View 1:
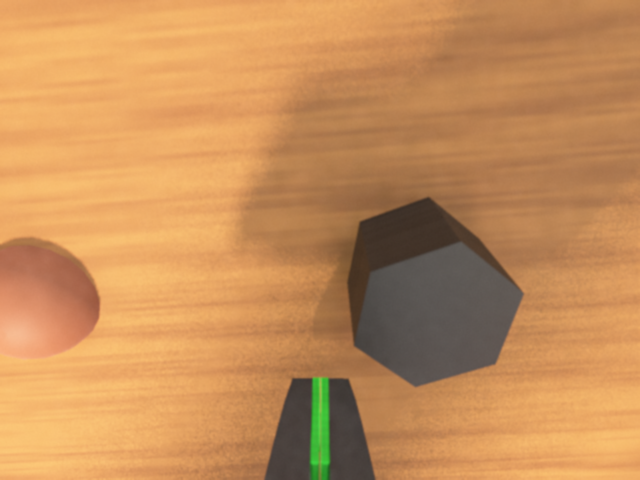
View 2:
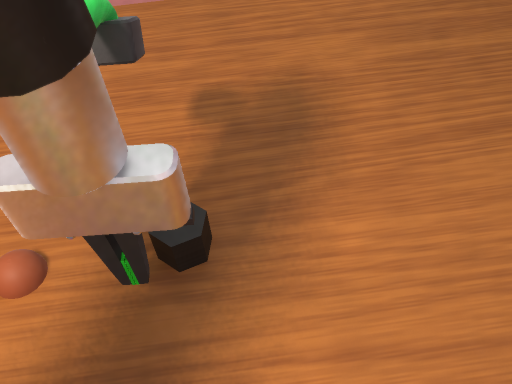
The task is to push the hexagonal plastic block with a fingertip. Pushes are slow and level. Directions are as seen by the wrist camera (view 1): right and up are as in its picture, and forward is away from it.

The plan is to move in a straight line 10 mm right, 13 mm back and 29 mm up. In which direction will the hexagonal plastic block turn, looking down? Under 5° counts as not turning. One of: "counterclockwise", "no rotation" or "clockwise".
clockwise

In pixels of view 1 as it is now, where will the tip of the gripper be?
(357, 291)

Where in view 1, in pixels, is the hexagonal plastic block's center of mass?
(422, 287)

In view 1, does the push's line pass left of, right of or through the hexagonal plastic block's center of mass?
Left of it
